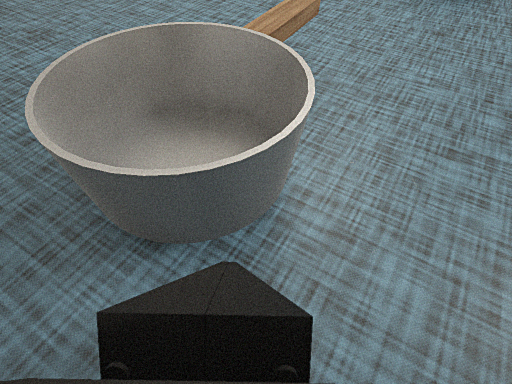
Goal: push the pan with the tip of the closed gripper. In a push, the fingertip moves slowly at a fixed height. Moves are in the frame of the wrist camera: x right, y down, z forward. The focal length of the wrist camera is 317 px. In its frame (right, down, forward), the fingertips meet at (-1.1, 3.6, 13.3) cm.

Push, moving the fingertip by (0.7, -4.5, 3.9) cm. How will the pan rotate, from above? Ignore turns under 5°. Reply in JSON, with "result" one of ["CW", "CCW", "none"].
{"result": "CCW"}
